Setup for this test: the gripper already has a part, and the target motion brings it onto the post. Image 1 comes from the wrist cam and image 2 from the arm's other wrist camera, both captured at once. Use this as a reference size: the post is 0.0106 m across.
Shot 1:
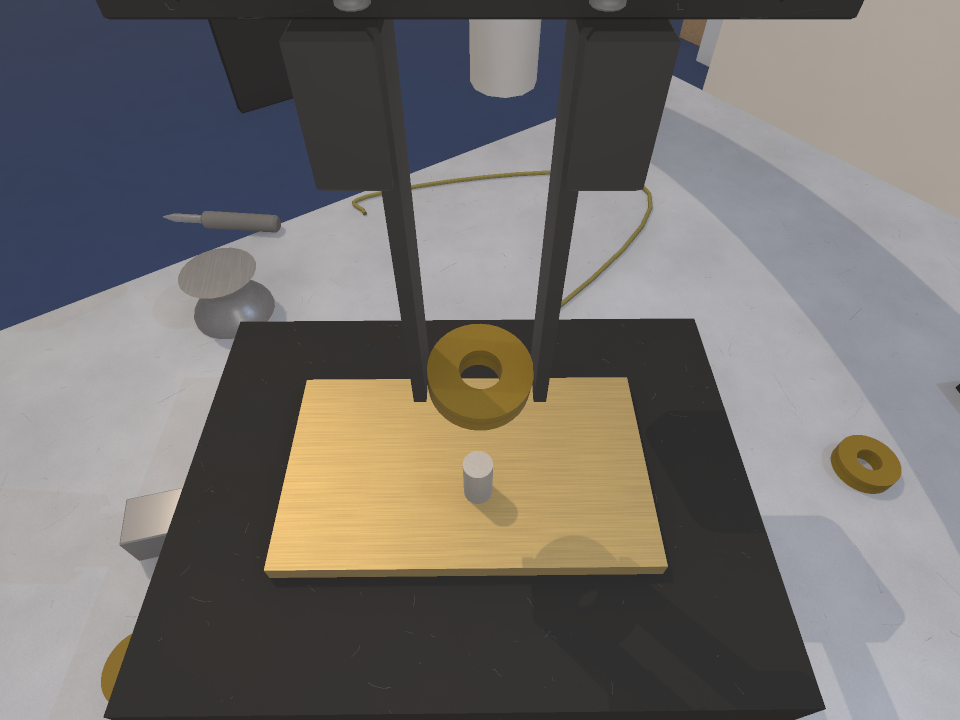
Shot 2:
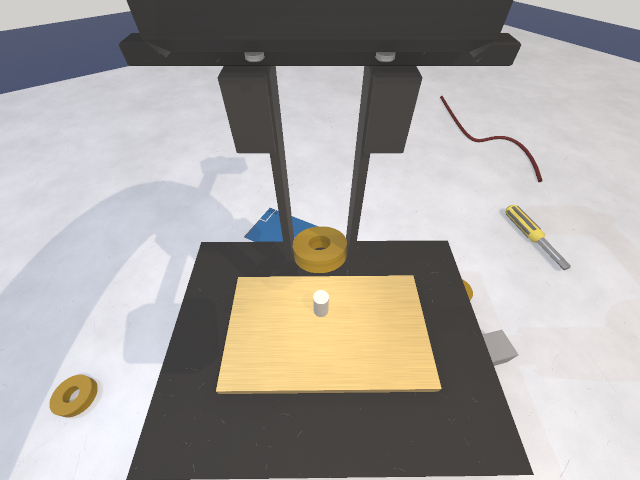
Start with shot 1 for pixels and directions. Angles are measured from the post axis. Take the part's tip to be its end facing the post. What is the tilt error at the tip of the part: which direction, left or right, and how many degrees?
Left, 3°
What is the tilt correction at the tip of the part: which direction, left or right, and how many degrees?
Right, 3°
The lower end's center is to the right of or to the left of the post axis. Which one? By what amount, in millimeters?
0 mm
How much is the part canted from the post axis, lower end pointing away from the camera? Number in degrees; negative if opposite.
11
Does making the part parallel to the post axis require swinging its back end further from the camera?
yes
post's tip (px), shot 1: (477, 464)
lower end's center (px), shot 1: (479, 383)
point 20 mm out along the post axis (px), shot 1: (477, 433)
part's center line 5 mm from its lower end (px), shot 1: (480, 375)
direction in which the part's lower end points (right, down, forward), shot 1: [-0.05, 0.47, 0.88]
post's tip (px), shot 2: (321, 296)
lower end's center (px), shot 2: (320, 254)
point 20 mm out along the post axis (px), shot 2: (321, 281)
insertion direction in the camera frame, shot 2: [0.00, 0.63, 0.77]
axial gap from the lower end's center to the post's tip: 47 mm
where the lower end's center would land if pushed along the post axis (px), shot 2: (320, 296)
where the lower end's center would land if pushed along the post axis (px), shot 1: (479, 465)
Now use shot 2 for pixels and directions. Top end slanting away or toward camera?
away
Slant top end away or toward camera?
toward
